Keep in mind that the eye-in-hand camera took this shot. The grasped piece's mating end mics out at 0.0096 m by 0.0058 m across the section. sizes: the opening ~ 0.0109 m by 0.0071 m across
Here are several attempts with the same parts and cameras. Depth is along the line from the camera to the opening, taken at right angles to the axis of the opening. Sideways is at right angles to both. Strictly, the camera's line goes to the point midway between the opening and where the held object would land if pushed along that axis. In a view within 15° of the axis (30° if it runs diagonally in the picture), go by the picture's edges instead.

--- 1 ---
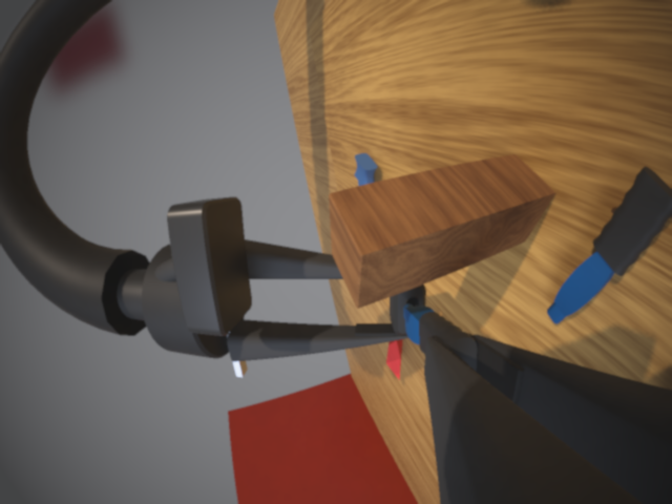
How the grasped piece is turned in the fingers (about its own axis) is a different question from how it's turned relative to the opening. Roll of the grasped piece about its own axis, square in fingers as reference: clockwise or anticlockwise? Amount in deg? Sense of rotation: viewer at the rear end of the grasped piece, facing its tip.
Anticlockwise, 5°
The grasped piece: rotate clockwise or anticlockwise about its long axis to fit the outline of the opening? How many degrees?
0°
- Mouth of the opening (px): (412, 306)
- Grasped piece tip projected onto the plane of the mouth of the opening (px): (407, 310)

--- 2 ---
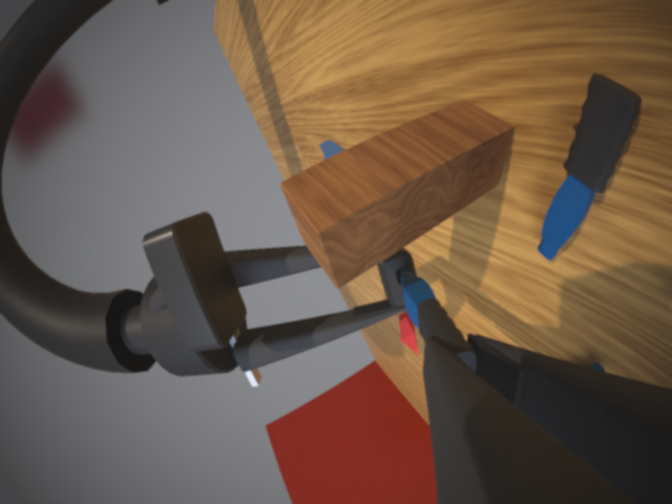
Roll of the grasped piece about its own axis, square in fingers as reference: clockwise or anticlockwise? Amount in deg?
Anticlockwise, 12°
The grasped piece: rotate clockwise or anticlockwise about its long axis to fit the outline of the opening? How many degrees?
Anticlockwise, 6°
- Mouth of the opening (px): (402, 276)
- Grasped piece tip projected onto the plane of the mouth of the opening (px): (403, 276)

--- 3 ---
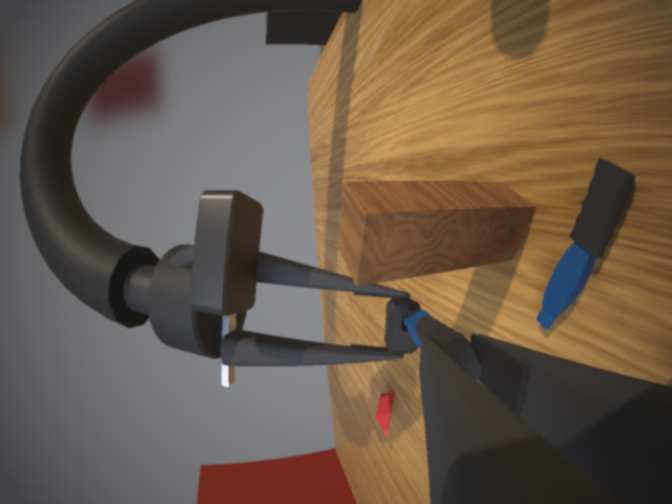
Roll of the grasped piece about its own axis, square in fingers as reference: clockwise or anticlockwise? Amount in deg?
Anticlockwise, 30°
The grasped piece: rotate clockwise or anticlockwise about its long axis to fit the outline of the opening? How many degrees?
Clockwise, 31°
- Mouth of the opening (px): (407, 323)
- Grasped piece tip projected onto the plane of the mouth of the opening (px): (407, 316)

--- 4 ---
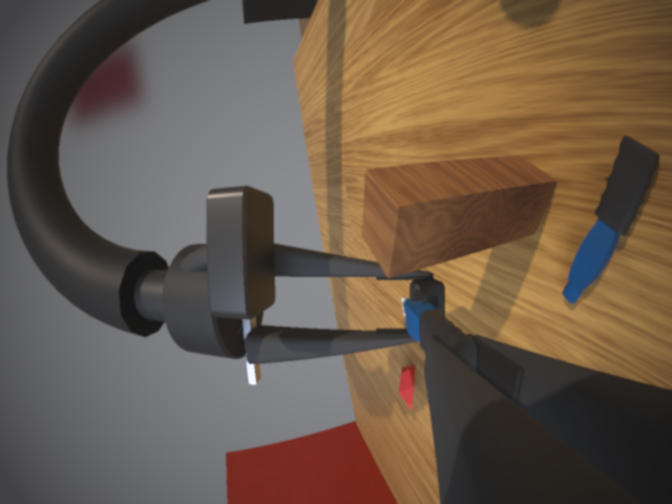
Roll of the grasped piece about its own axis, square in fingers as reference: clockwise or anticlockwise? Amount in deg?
Anticlockwise, 6°
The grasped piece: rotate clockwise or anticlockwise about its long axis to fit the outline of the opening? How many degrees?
Clockwise, 2°
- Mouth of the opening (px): (433, 303)
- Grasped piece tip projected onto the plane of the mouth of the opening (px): (406, 304)

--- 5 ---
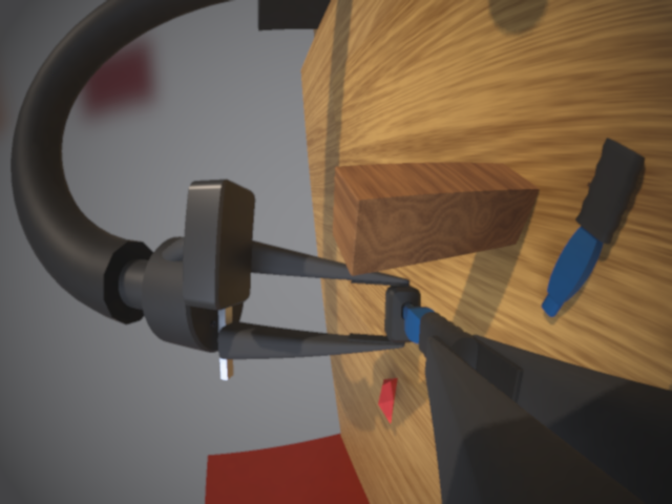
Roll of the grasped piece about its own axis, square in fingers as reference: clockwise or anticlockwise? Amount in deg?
0°
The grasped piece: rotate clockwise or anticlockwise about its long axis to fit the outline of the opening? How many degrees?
0°
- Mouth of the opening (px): (407, 311)
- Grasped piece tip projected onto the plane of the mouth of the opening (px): (407, 311)

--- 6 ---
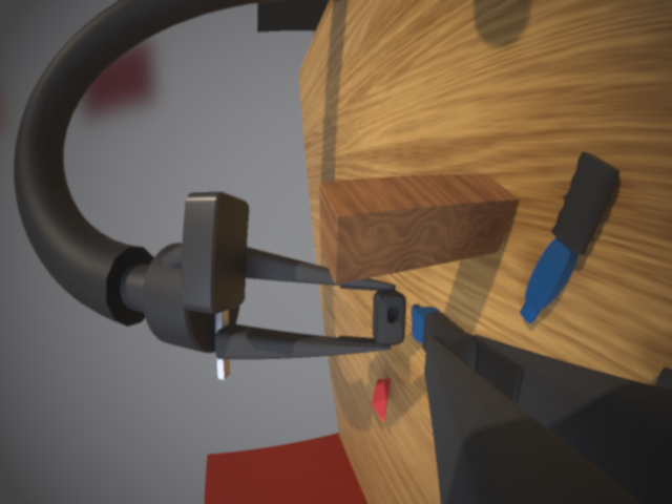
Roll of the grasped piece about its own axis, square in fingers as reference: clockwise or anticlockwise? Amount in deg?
0°
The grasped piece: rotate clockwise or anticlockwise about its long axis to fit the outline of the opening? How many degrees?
0°
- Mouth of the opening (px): (393, 315)
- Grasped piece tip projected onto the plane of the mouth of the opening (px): (411, 308)

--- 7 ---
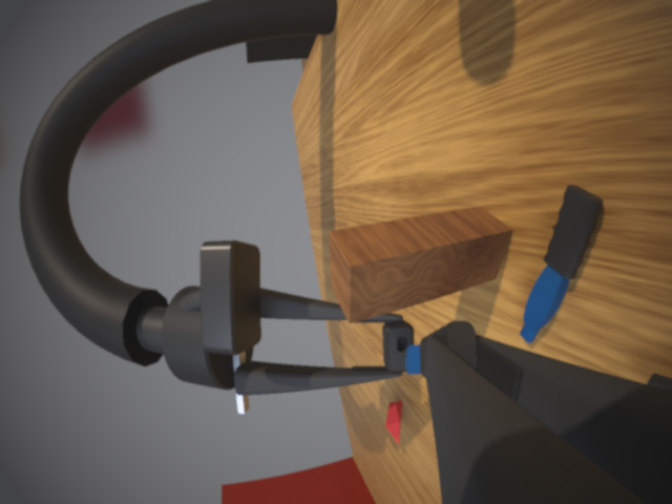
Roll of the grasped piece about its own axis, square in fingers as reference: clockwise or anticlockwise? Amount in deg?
0°
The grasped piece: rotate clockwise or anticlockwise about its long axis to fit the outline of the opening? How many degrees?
Anticlockwise, 4°
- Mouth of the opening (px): (402, 344)
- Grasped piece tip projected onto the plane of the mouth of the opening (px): (402, 351)

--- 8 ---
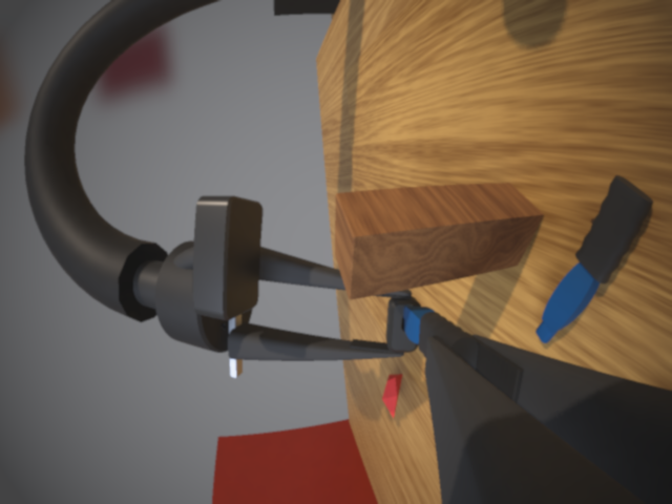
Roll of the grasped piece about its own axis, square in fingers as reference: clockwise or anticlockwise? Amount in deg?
0°
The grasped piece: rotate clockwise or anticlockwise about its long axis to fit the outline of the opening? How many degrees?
Clockwise, 1°
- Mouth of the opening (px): (407, 323)
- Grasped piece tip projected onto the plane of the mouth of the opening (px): (406, 309)
